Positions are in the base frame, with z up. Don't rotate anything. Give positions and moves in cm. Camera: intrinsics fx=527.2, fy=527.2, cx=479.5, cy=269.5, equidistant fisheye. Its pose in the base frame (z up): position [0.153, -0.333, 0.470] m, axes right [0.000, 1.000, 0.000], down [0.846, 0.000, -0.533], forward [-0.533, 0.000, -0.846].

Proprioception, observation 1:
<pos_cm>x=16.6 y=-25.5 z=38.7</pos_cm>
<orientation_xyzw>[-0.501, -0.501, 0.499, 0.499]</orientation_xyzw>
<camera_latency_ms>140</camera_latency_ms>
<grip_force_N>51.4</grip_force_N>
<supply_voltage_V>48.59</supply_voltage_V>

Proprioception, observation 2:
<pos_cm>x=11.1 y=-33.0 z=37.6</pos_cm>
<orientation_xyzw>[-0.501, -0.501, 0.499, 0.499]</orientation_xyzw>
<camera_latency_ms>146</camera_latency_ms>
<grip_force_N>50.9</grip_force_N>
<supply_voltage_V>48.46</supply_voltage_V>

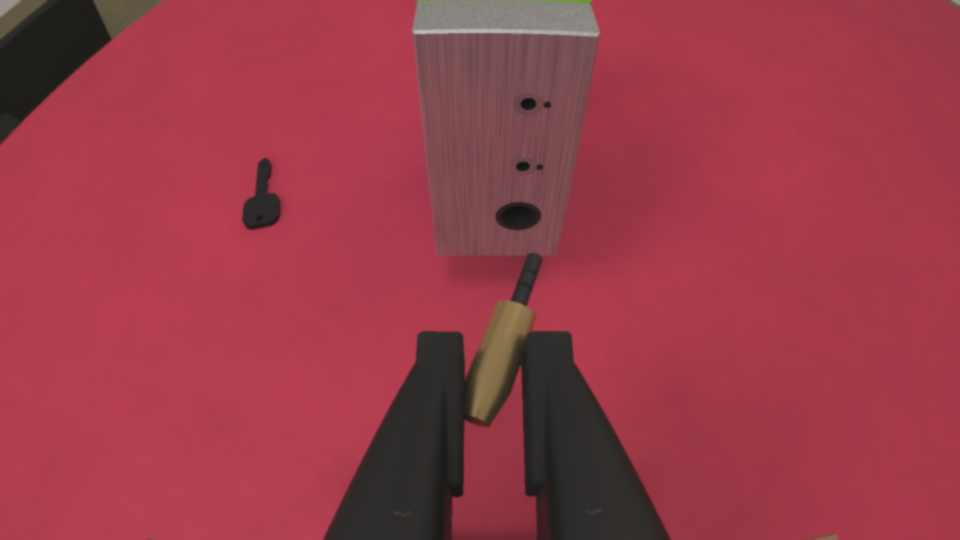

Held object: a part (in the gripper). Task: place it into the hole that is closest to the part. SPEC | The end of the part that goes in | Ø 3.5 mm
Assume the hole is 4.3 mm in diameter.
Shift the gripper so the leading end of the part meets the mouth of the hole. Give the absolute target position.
x=6.4 y=-32.9 z=37.8
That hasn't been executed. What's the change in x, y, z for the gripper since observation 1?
x=-5.5 y=-7.5 z=-1.1
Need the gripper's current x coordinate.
11.1
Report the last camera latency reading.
146 ms
